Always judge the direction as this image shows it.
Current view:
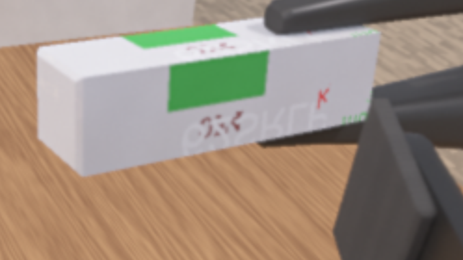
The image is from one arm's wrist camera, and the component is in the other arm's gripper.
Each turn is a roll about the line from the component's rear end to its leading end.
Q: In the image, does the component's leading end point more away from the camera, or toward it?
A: toward

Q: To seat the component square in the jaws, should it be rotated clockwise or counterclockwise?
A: clockwise

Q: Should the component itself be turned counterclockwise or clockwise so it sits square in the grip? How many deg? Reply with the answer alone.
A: clockwise, 8 deg
